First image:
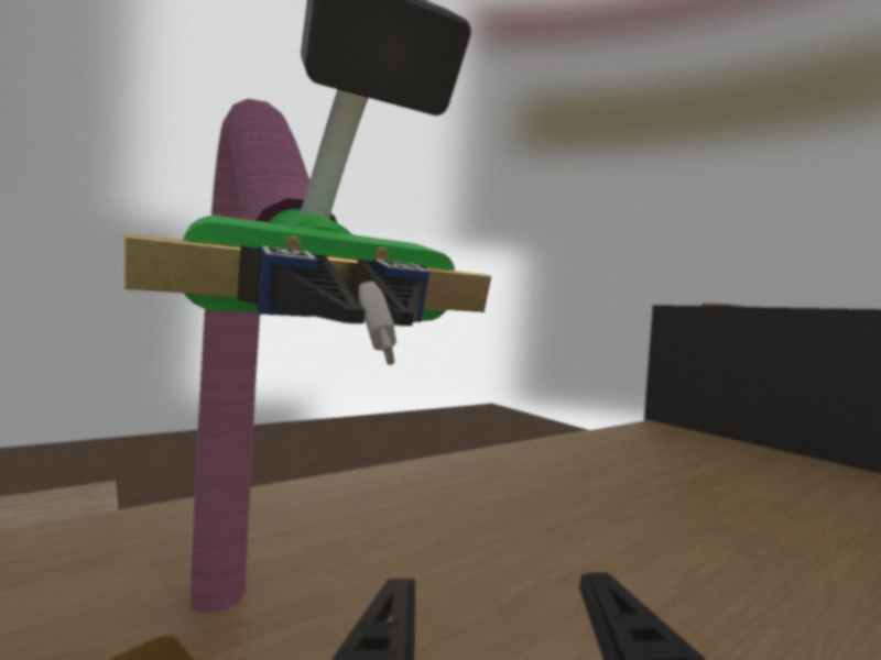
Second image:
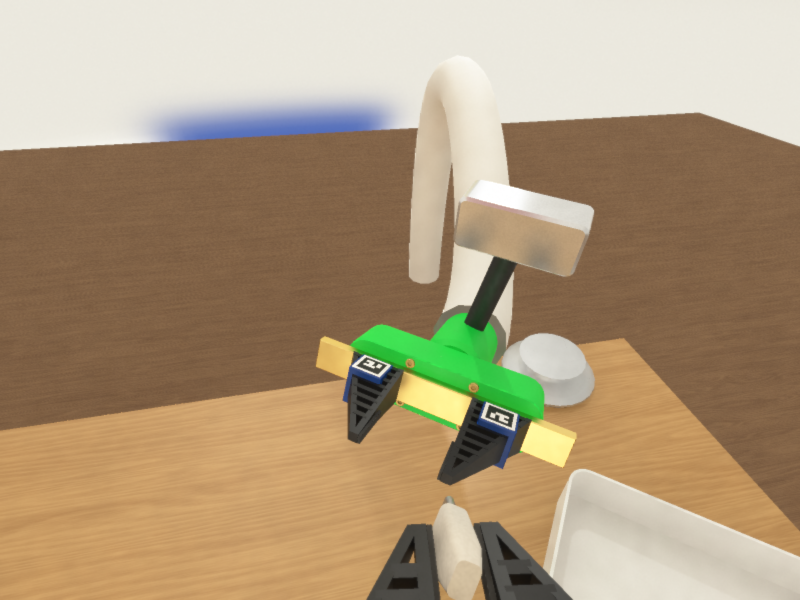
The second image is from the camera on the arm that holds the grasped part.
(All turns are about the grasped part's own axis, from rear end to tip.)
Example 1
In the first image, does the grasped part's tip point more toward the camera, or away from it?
Toward
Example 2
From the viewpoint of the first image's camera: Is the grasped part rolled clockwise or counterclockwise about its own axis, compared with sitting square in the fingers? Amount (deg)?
24° counterclockwise
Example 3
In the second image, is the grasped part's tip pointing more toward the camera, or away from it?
Away
